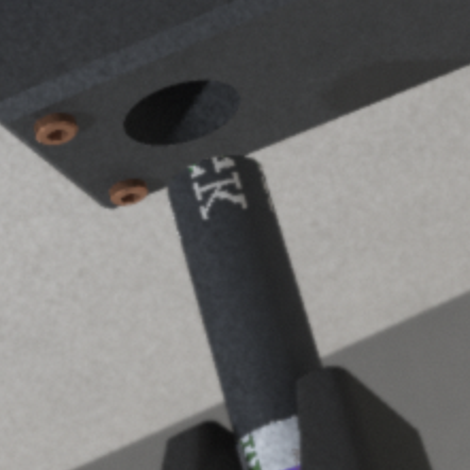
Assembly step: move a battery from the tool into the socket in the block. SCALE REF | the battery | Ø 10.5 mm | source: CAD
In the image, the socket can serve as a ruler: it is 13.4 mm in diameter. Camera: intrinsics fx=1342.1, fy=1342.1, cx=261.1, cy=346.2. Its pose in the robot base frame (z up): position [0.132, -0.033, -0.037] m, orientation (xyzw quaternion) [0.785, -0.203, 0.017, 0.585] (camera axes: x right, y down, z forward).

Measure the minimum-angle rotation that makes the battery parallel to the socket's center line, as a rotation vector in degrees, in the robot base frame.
[0, 0, 0]

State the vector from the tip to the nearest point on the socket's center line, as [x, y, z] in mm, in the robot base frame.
[-2.2, -3.4, 0.0]

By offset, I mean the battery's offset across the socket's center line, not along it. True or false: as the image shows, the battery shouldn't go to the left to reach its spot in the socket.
False

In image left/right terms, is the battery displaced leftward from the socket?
No

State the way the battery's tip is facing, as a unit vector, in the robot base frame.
[0.00, 0.00, -1.00]

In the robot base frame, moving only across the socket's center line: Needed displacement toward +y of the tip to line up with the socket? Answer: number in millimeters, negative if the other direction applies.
-3.4

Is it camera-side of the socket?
Yes.

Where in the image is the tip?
[214, 178]

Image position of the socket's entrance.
[182, 113]

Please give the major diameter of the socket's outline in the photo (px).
120

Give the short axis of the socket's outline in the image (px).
58

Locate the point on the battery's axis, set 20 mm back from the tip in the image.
[264, 350]

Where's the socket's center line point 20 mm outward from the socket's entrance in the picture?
[228, 275]

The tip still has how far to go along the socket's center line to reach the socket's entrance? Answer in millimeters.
10.4 mm

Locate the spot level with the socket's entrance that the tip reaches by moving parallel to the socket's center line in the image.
[189, 93]

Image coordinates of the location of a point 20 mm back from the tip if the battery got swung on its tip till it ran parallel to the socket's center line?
[264, 350]

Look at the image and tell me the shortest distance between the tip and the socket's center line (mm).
4.0

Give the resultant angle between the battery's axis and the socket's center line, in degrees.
0.0
